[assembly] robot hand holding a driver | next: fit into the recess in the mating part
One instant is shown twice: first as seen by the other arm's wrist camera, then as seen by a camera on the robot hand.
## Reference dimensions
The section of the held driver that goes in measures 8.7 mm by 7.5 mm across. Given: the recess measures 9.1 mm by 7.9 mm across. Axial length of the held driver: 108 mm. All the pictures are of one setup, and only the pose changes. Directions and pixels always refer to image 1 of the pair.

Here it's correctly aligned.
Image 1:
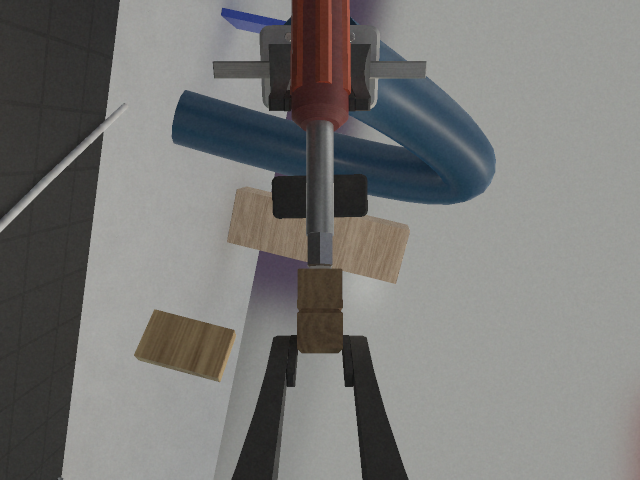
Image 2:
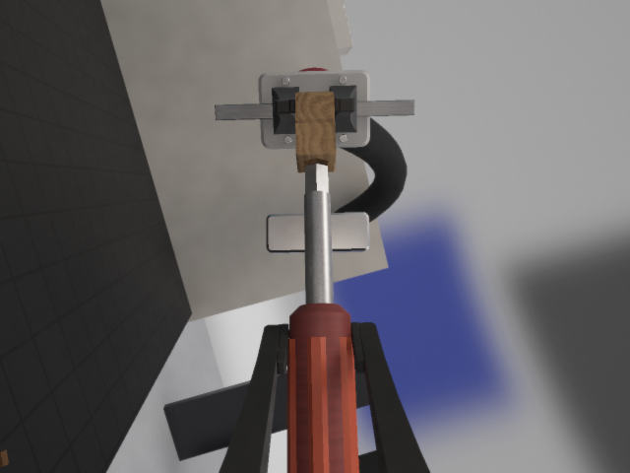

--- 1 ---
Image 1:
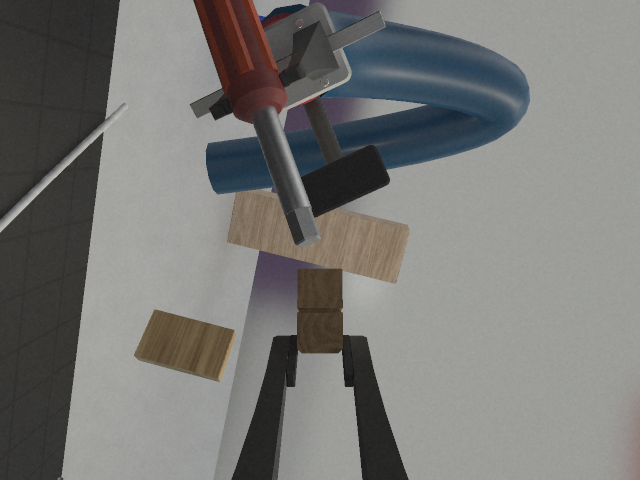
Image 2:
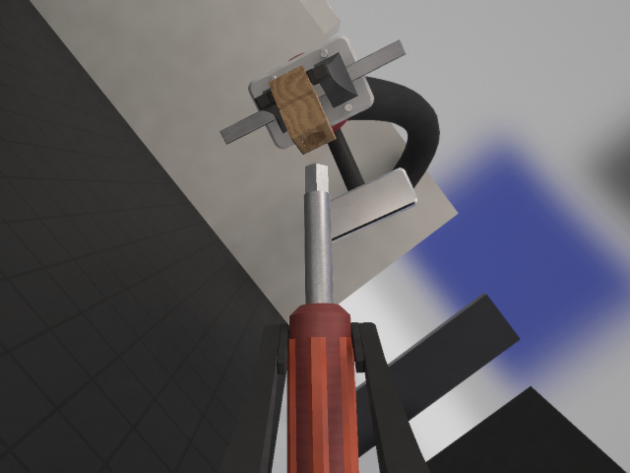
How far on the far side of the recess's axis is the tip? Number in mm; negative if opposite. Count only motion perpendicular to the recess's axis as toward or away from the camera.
-2.3
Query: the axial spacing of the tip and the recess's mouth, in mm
8.6

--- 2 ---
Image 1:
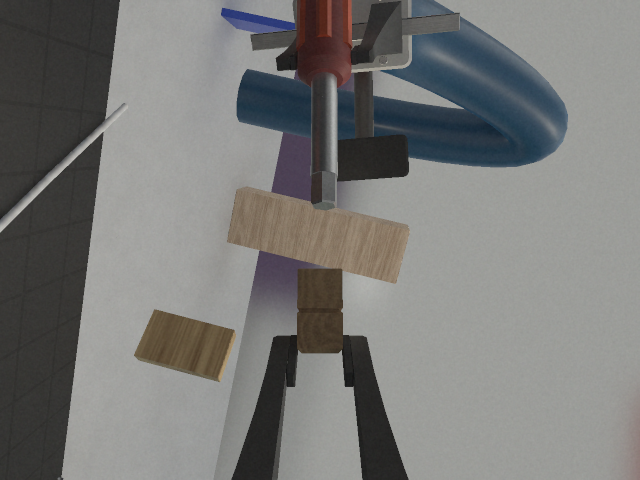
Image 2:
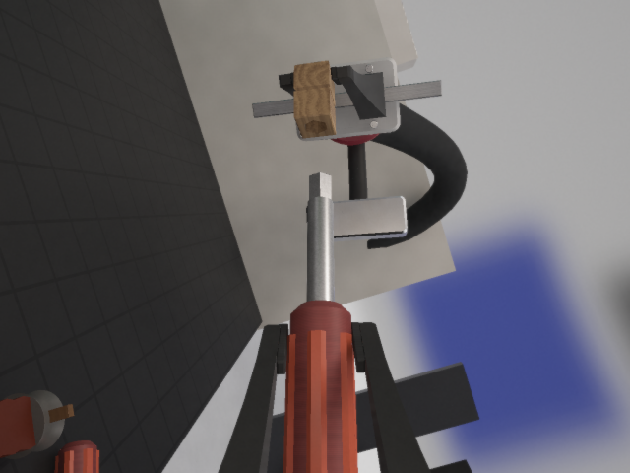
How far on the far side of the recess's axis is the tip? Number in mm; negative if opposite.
0.0
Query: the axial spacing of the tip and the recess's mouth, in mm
20.6

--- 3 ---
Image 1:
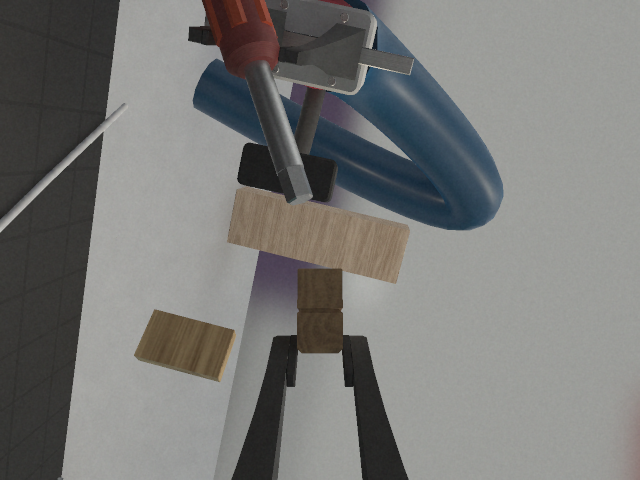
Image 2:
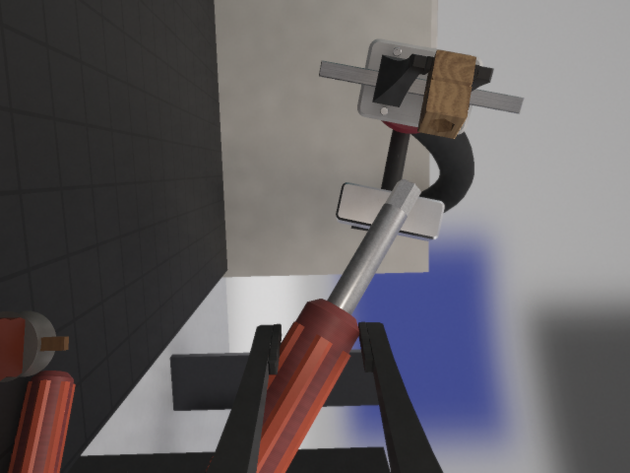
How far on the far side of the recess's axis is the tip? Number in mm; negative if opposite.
-4.1
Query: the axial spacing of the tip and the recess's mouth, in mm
21.1
